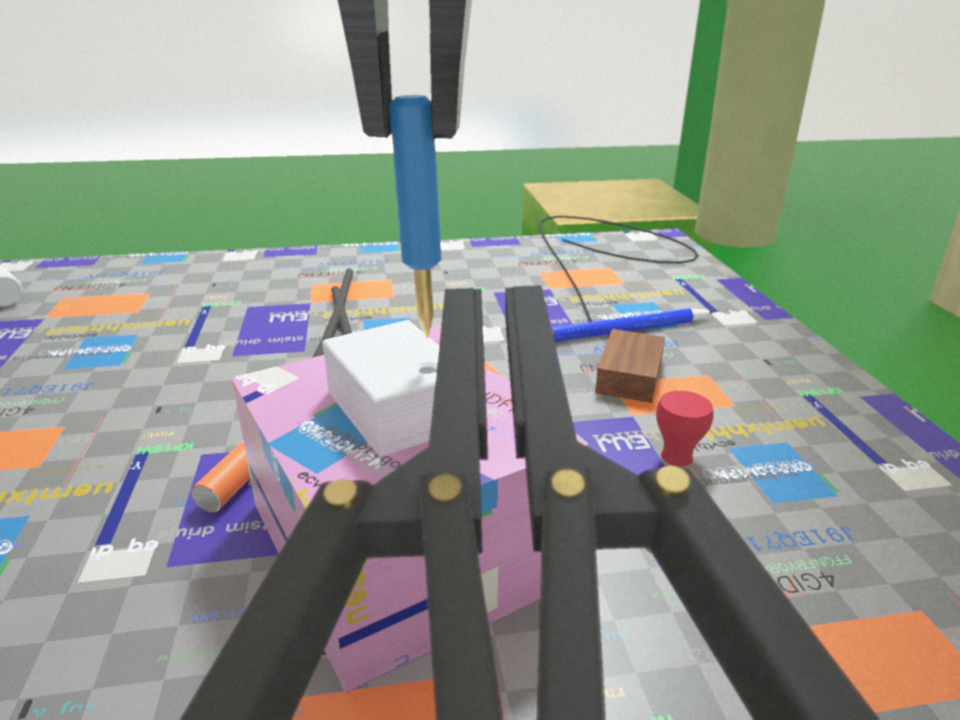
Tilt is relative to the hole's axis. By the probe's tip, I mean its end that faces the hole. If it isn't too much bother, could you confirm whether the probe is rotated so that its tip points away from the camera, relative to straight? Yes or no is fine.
No

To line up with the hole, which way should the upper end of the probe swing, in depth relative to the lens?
Toward the lens

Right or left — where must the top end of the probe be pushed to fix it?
It must be pushed to the right.

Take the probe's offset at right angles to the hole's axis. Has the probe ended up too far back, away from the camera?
Yes

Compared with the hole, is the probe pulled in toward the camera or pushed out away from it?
Pushed out
